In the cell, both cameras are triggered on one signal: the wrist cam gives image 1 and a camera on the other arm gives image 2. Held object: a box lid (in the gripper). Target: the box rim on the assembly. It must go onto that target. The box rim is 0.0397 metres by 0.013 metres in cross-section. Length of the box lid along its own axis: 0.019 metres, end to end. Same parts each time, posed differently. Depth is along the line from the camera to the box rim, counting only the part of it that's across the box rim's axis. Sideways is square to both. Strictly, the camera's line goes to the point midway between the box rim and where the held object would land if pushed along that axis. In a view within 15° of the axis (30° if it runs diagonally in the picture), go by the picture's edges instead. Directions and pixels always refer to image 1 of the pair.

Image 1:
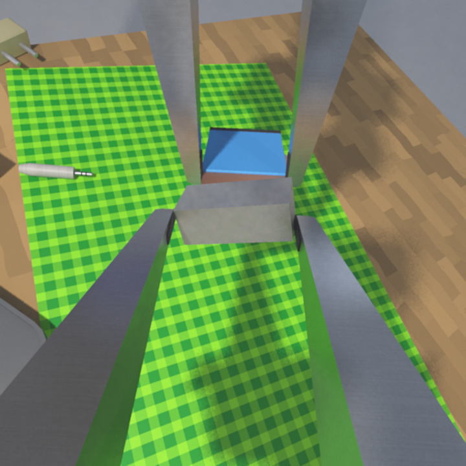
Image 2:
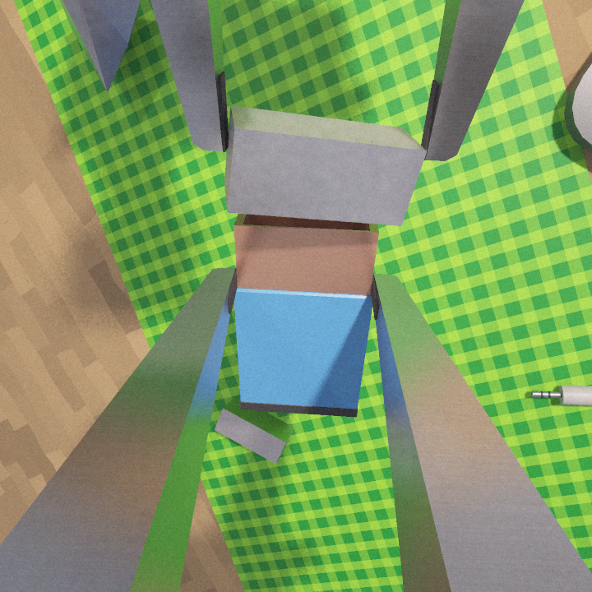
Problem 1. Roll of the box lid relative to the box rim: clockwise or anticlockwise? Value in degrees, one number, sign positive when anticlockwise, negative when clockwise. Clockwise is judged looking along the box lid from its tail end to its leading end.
+13
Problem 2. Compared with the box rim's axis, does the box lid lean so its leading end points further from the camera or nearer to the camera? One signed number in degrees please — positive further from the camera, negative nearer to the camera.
0
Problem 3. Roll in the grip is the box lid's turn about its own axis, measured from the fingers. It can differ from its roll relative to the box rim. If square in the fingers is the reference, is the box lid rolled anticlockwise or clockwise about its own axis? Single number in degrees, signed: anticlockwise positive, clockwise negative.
+13
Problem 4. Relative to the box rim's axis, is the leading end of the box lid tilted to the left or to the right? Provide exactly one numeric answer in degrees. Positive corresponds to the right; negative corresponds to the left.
+8
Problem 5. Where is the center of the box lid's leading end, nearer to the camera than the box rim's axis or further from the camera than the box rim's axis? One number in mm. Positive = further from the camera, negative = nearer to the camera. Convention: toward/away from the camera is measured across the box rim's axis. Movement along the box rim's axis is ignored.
-11.6
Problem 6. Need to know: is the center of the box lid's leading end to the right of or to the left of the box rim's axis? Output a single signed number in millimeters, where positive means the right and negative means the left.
-0.9

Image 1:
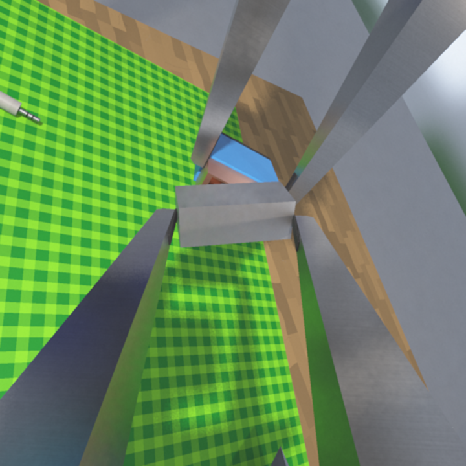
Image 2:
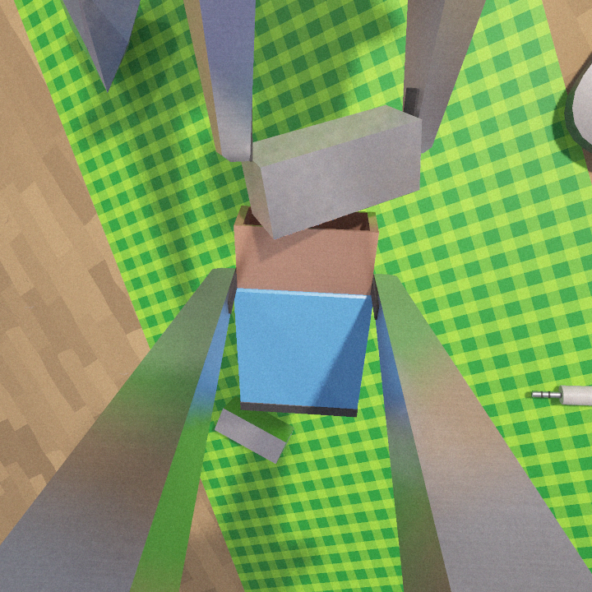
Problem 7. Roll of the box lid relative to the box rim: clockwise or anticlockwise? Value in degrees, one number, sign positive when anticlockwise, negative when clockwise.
+27
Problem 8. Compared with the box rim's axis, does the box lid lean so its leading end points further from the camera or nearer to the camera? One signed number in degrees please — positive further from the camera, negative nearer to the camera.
-2
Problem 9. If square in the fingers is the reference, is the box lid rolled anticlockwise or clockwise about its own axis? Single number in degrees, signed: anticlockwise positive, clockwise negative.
0
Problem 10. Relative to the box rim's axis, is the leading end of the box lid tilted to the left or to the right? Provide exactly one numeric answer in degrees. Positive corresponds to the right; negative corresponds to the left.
-9
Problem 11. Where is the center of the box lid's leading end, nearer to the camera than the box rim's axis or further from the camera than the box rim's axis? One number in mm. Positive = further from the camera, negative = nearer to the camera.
-5.3
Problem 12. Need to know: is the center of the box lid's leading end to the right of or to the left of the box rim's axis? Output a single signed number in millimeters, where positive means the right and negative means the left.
-5.5

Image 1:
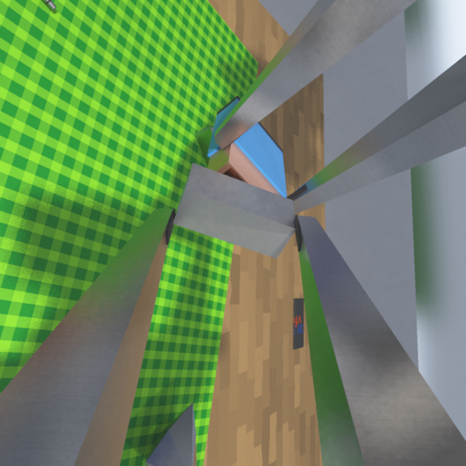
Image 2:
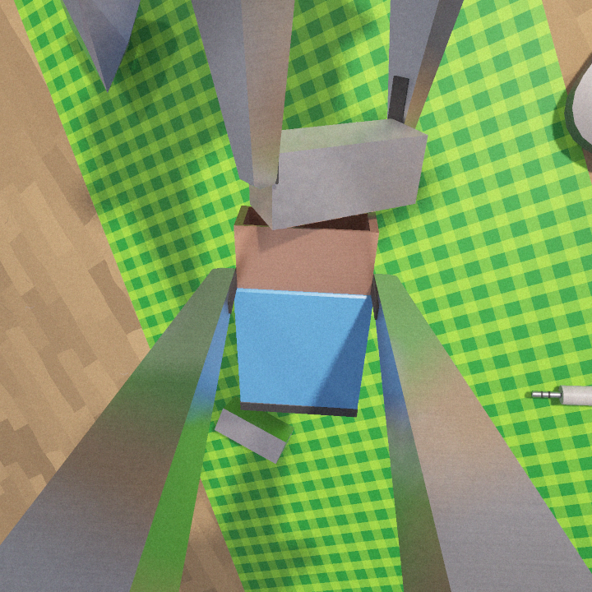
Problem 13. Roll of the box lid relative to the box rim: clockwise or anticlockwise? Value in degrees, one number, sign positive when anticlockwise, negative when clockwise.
+28
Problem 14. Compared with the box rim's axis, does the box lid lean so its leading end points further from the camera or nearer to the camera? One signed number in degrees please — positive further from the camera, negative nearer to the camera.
0
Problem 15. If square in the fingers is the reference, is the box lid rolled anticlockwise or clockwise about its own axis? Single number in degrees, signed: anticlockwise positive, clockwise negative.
-19
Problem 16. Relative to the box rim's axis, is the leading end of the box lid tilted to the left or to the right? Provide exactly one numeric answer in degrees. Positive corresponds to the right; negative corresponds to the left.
0
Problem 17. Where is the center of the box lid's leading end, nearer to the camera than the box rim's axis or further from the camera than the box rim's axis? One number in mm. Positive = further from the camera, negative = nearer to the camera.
-5.5
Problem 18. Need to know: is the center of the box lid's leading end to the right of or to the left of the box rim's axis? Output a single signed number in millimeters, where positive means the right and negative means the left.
-4.6

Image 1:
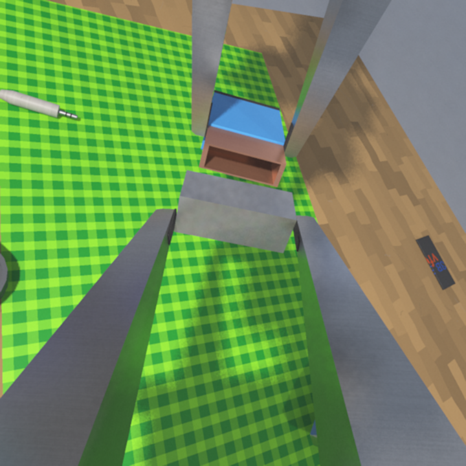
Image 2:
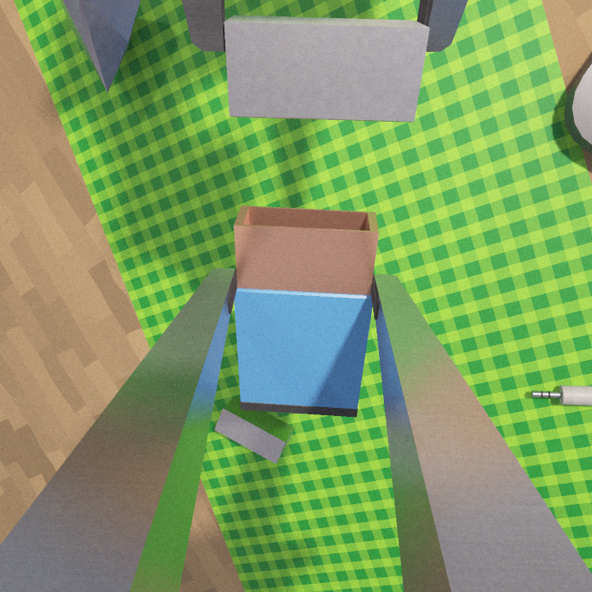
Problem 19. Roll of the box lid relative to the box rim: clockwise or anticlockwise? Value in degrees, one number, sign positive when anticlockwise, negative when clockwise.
+2
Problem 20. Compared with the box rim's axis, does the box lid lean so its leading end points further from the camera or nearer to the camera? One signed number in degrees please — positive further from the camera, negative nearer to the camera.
0
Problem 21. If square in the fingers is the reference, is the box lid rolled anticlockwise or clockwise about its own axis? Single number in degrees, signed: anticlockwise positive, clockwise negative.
-10
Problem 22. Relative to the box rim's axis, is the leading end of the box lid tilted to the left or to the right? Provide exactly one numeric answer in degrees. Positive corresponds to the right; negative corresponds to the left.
0
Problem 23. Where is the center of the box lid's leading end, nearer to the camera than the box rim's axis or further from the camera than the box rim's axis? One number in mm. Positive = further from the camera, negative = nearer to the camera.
-0.4
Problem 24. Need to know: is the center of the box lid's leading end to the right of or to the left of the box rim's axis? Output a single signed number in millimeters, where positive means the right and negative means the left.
-2.3

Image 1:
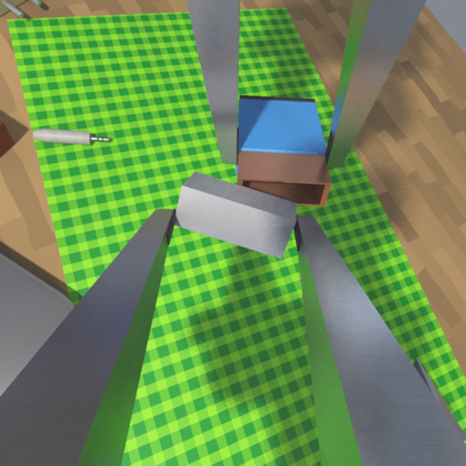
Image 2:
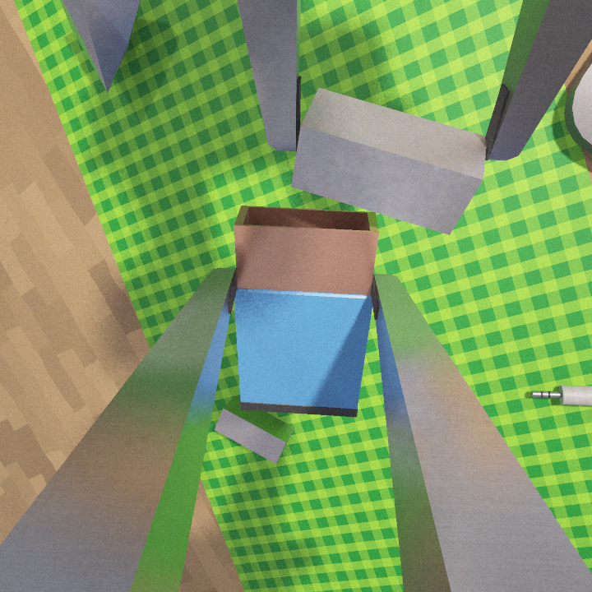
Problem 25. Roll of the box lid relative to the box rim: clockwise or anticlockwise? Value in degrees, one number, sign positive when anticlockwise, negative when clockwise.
-11
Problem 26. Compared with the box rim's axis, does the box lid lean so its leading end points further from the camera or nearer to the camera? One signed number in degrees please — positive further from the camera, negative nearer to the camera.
+21
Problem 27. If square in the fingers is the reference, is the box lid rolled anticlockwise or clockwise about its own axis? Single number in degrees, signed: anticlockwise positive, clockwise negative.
-13
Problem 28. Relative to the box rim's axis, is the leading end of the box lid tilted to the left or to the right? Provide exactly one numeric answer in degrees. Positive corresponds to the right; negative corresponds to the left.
+5
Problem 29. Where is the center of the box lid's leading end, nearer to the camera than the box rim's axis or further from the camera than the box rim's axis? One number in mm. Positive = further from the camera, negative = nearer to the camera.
-1.9
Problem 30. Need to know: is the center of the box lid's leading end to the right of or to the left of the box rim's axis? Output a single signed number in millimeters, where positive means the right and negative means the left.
-18.0

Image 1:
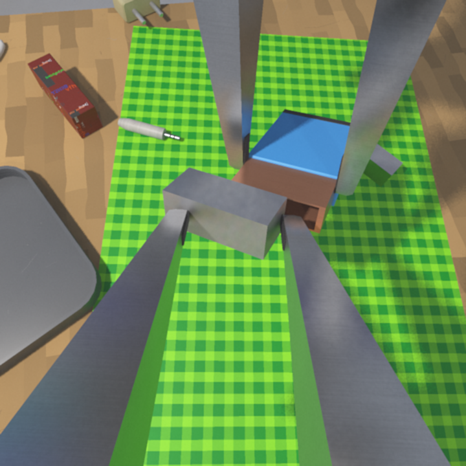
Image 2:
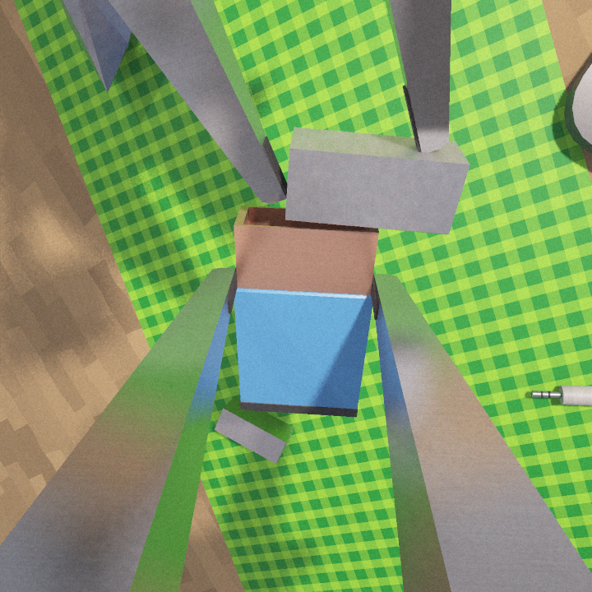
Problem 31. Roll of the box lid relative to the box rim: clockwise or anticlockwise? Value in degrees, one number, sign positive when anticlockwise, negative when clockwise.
0
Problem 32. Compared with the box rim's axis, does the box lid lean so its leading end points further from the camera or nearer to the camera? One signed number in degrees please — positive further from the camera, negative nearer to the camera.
0
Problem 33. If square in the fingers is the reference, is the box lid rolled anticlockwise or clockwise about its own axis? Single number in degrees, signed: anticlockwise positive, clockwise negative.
0
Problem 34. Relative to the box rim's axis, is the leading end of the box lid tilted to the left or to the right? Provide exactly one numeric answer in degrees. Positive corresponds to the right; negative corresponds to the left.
+3
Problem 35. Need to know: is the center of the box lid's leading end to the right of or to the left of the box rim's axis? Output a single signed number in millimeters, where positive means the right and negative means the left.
-15.2
